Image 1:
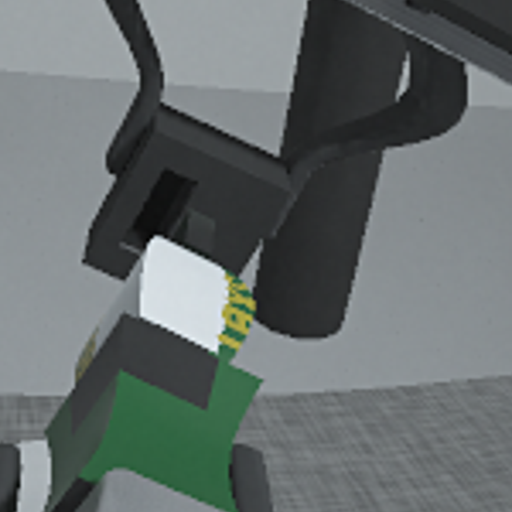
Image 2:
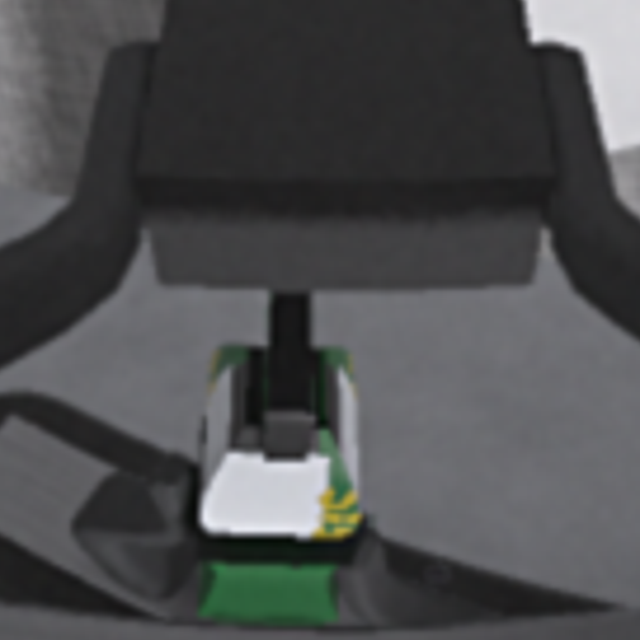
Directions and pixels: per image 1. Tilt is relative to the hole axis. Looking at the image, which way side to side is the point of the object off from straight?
Right
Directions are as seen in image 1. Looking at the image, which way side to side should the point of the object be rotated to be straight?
Left
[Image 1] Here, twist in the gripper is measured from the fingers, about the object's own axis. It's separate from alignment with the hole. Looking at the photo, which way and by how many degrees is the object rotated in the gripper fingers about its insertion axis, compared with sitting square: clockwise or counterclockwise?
clockwise, 26.9°
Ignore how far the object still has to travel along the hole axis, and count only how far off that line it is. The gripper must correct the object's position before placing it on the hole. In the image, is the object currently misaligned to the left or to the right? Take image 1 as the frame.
To the right
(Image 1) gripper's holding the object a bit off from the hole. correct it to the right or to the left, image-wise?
to the left
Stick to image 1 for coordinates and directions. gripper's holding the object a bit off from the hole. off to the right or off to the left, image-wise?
to the right
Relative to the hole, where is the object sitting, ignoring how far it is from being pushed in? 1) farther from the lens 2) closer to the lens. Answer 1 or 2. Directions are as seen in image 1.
2
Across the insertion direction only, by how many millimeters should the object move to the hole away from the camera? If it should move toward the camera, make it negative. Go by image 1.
+7 mm
